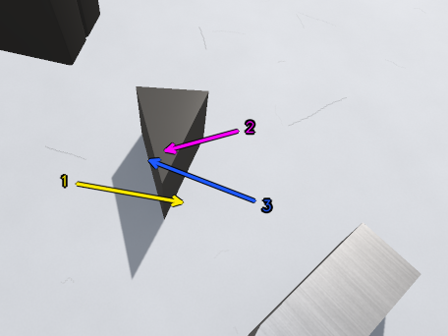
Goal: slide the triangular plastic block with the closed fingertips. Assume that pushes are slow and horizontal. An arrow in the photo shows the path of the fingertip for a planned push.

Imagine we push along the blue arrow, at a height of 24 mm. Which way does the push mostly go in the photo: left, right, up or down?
left

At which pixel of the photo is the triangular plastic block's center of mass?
[169, 141]

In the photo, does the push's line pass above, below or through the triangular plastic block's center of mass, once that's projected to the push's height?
Below it

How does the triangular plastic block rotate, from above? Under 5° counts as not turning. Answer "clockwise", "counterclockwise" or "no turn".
clockwise
